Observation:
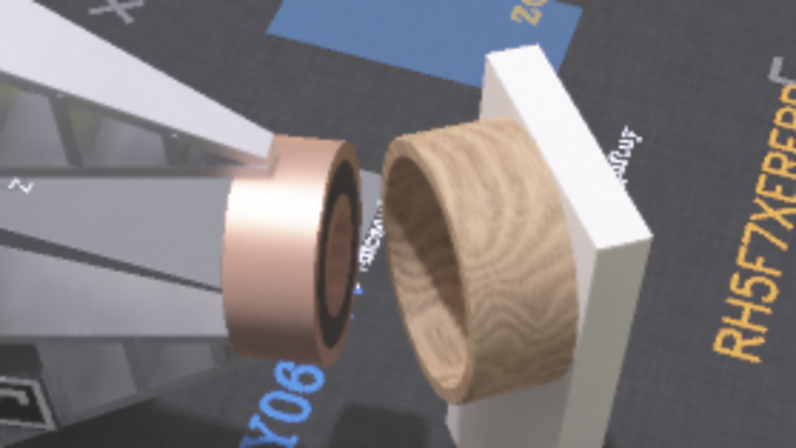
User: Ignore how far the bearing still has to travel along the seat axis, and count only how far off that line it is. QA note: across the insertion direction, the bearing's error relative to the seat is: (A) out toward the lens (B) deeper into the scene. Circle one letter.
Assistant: B
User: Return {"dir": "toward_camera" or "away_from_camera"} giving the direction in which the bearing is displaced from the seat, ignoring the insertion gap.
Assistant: {"dir": "away_from_camera"}
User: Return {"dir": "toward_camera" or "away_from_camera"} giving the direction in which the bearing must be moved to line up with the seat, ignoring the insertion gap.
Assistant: {"dir": "toward_camera"}
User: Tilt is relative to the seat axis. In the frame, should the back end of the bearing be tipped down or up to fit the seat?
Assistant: down
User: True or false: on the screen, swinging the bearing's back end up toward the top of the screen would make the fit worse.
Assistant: True
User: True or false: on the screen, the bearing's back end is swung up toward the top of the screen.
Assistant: True
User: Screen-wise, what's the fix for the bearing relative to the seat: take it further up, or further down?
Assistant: Take it further down on the screen.
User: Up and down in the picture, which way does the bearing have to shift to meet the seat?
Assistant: Down
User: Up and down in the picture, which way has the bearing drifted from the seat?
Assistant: Up
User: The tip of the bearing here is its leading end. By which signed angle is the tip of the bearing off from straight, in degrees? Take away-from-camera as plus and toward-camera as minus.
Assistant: -25°
